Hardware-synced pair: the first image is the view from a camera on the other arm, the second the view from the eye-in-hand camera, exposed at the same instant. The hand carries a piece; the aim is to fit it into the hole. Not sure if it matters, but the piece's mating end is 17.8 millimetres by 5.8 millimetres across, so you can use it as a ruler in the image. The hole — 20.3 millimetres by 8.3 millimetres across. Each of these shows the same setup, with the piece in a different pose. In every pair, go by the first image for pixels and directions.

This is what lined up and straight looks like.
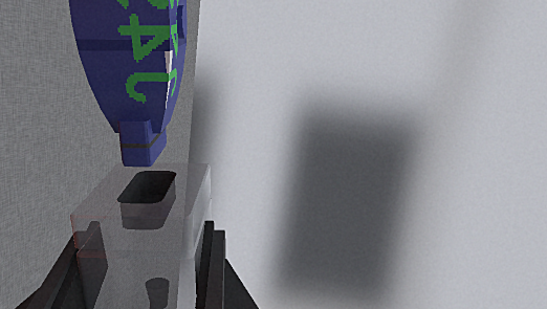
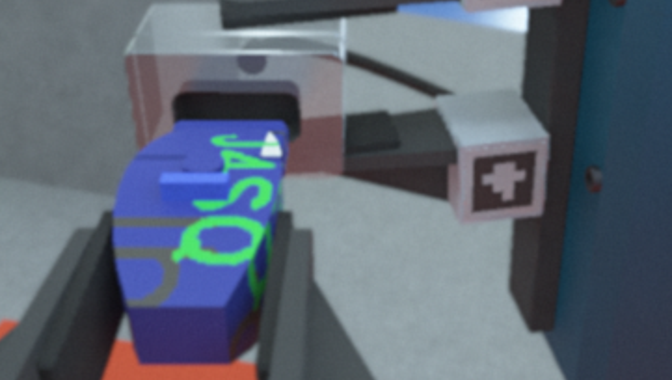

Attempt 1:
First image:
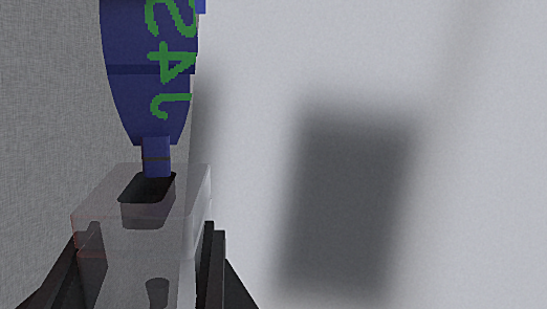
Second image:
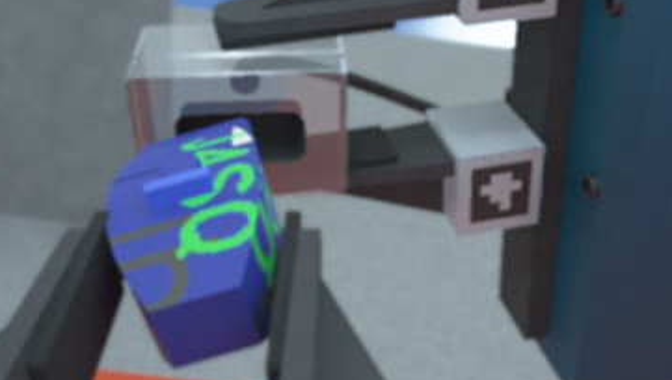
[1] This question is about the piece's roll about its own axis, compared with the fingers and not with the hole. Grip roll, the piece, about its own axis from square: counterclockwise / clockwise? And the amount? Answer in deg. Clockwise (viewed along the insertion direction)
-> 13° counterclockwise

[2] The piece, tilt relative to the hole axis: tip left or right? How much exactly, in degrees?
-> 1° left

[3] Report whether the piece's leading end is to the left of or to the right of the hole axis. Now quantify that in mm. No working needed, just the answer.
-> 1.9 mm right

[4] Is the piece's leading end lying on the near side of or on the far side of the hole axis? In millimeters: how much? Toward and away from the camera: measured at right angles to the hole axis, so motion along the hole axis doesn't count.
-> 6.2 mm to the far side
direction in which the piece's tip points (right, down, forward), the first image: [-0.04, 0.85, 0.52]

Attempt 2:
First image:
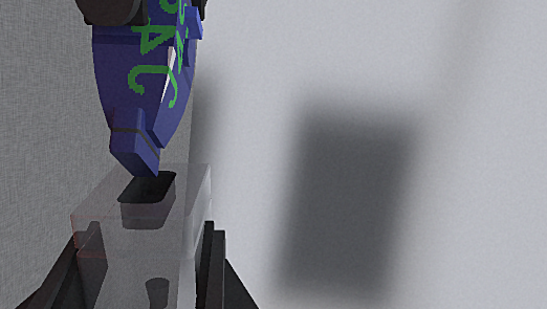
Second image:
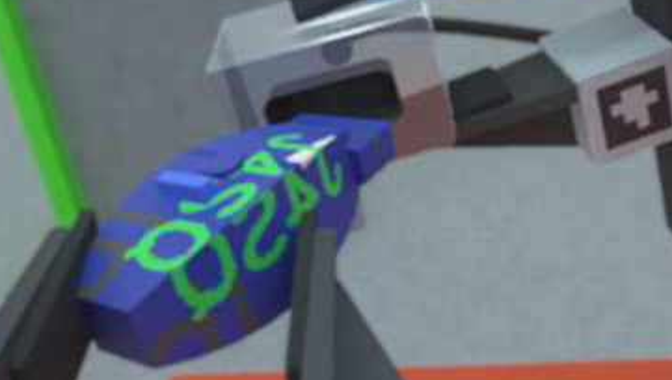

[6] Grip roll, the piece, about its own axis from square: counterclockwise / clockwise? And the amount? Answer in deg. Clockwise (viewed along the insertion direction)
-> 16° counterclockwise

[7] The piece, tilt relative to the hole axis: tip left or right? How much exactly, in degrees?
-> 11° left

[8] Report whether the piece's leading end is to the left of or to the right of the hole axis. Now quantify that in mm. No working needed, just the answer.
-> 2.5 mm left

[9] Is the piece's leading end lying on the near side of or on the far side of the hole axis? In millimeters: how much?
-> 1.3 mm to the near side
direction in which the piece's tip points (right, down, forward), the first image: [-0.07, 0.99, -0.13]

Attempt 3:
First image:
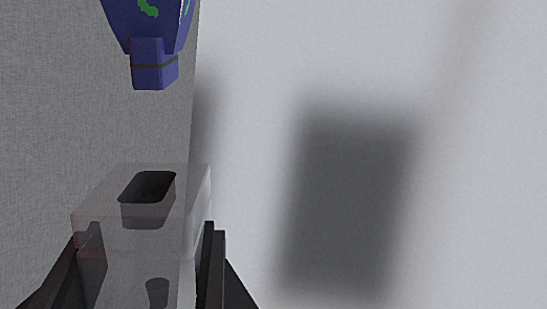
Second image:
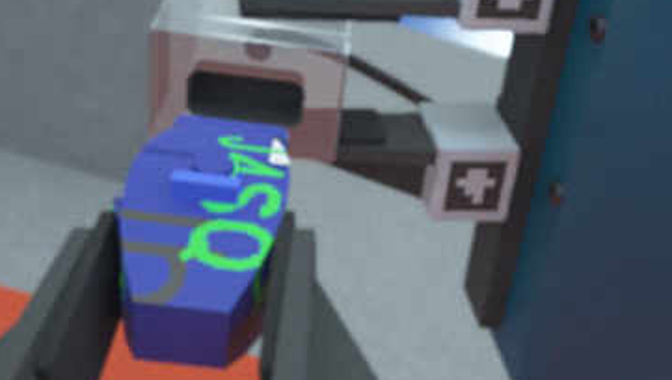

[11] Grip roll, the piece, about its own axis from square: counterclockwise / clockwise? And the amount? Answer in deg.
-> 8° clockwise

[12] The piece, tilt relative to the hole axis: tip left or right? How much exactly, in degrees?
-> 0°

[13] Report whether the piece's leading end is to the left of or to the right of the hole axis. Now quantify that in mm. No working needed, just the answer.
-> 3.3 mm right

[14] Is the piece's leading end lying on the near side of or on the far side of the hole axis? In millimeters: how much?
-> 0.7 mm to the near side
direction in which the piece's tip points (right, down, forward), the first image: [0.00, 0.90, 0.44]

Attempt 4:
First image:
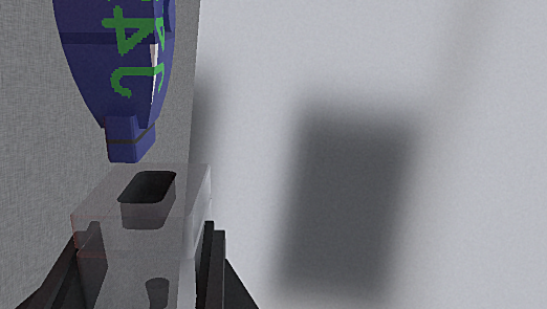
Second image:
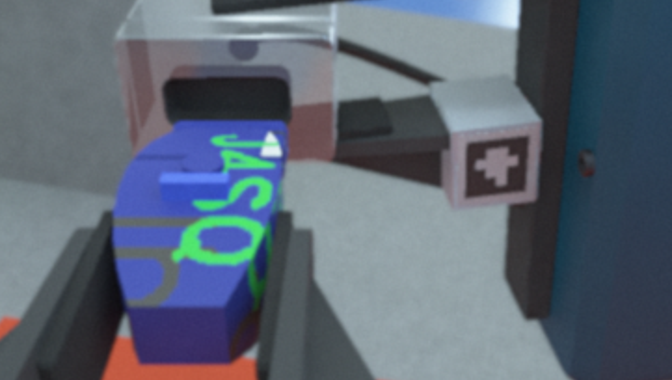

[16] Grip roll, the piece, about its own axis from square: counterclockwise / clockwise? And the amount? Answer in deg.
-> 0°

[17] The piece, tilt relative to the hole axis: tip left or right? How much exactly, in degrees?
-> 0°

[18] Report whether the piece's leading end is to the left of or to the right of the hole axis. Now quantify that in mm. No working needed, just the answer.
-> 2.4 mm left

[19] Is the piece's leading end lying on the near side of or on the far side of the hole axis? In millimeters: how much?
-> 1.0 mm to the near side
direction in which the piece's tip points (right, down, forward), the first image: [0.00, 0.90, 0.44]

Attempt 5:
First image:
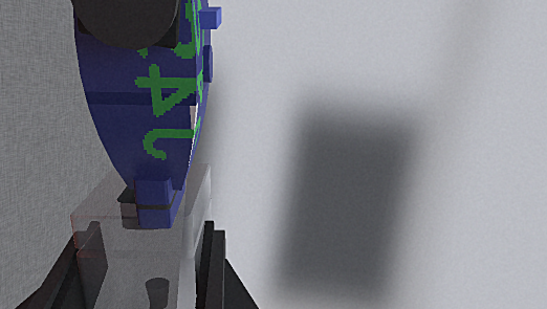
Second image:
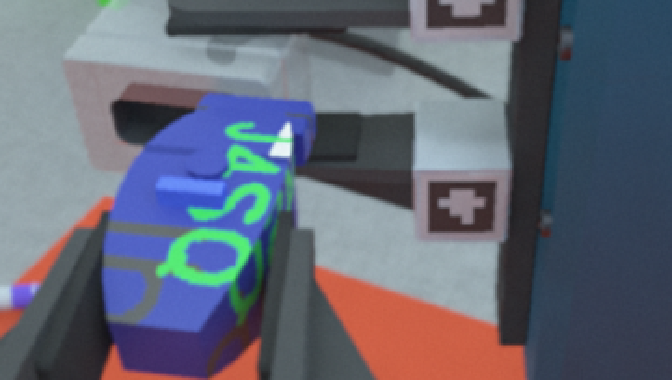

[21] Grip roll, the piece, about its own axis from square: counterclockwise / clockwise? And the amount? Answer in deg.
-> 1° counterclockwise

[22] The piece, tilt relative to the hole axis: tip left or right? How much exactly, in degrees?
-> 0°

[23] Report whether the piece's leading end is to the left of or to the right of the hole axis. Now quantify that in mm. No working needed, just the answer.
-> 2.6 mm right

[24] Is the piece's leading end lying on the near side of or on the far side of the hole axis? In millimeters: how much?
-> 17.2 mm to the near side
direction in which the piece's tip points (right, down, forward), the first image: [-0.01, 0.87, 0.50]
